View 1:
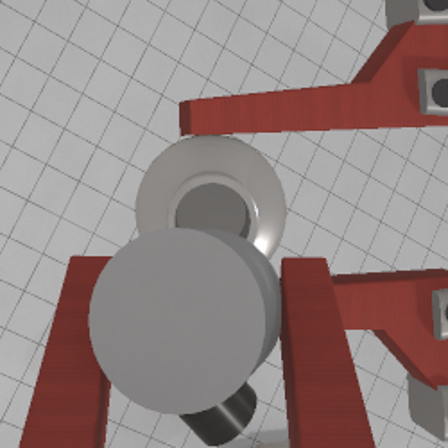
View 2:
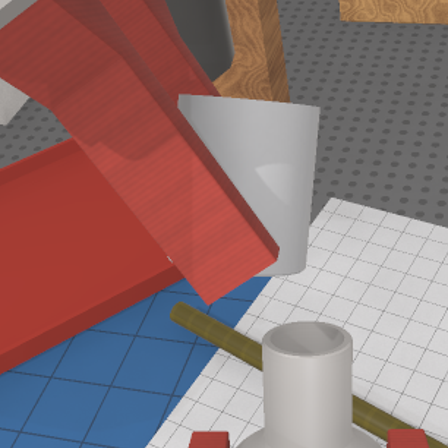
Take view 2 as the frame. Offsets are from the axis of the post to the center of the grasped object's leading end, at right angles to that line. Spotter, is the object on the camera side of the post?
No
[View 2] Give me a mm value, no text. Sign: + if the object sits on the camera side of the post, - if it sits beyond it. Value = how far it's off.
-1
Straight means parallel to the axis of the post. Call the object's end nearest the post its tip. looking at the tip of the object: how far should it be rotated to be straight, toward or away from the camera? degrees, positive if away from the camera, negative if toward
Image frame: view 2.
+9°
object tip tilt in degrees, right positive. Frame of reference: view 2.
-6
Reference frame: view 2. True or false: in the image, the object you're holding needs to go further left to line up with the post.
False
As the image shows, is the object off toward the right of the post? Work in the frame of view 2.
No
